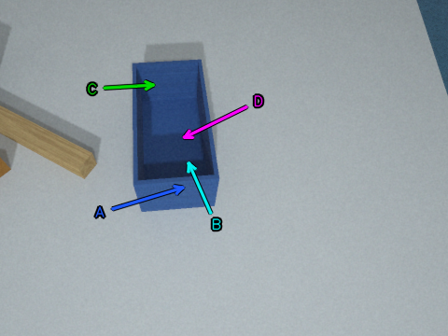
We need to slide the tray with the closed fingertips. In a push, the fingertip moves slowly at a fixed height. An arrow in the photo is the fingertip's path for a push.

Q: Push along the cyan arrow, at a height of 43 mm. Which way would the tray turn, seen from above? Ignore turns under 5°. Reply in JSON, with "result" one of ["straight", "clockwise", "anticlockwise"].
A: {"result": "straight"}
